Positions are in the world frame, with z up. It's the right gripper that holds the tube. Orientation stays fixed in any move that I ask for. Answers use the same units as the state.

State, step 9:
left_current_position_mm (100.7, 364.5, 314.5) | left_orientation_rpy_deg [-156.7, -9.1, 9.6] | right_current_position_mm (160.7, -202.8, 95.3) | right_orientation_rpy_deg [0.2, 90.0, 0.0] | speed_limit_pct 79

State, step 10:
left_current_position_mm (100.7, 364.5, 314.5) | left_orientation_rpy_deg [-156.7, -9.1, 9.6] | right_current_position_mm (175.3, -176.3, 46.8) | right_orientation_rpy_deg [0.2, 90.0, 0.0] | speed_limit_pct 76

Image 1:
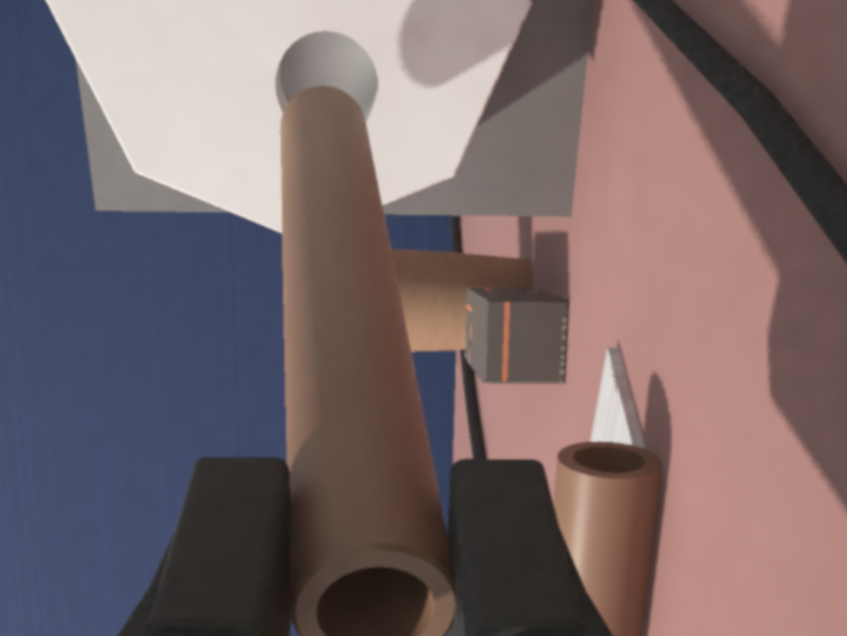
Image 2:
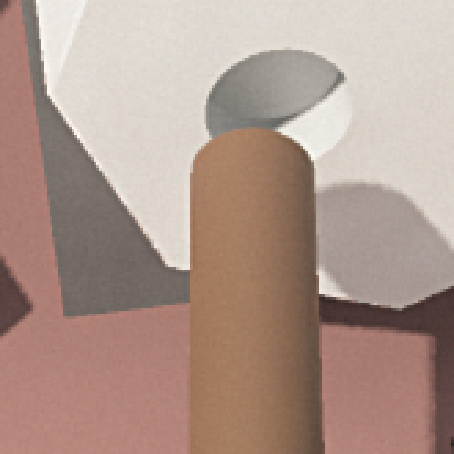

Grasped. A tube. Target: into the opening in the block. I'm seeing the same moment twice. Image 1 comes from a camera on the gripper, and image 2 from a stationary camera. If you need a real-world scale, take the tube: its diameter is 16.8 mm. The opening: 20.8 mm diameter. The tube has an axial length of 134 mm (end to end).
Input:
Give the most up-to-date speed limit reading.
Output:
76%
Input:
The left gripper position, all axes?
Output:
(100.7, 364.5, 314.5)
